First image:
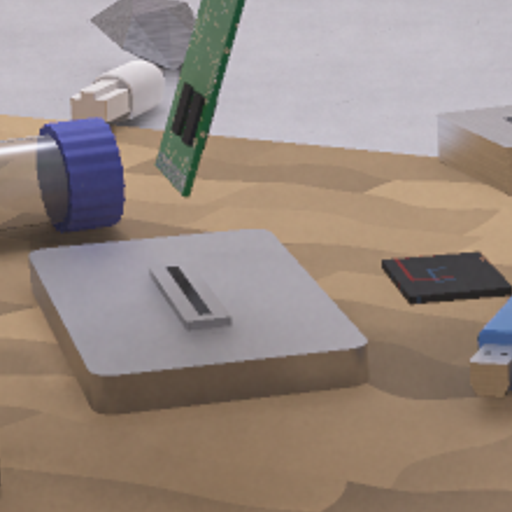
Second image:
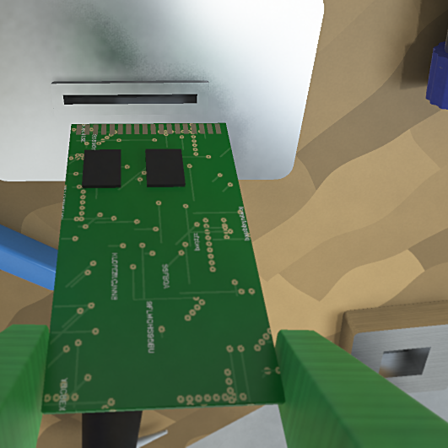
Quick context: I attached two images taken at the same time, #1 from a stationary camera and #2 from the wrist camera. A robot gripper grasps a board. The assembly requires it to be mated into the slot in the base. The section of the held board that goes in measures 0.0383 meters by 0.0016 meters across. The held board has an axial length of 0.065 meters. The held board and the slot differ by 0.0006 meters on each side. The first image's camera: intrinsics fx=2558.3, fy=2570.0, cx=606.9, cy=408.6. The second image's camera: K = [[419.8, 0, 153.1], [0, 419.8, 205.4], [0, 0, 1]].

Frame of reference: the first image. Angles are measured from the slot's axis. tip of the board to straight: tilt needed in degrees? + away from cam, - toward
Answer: +6.0°
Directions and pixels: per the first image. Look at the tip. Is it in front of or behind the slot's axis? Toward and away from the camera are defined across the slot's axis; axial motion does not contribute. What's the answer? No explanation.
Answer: behind
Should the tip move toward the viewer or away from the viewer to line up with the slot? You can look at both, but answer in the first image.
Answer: toward
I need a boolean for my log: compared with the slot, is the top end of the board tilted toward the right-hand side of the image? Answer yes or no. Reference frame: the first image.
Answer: yes
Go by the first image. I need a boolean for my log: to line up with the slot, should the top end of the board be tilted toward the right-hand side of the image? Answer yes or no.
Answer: no
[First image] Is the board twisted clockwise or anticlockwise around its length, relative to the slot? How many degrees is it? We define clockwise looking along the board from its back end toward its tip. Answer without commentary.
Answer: 1.8 degrees clockwise
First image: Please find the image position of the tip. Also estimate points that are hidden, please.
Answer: [171, 181]
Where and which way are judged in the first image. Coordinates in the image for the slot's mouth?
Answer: [188, 289]
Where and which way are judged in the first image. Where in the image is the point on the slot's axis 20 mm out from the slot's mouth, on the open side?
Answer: [182, 199]
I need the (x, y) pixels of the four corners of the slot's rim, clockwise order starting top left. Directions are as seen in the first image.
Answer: [165, 267], [177, 265], [212, 314], [199, 315]
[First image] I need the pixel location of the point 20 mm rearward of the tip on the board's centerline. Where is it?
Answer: [196, 91]
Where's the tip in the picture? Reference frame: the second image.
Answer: [149, 125]
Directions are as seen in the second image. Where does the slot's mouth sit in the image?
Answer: [130, 99]
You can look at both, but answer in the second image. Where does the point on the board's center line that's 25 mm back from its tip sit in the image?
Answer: [153, 205]
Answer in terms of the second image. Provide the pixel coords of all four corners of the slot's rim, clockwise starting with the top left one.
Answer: [62, 95], [197, 94], [196, 103], [64, 104]
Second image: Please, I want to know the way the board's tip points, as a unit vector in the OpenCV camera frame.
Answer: [-0.05, -0.80, 0.60]
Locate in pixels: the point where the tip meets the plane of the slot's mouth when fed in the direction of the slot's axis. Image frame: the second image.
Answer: [149, 95]
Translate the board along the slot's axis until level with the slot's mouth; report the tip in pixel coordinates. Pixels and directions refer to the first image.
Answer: [178, 283]
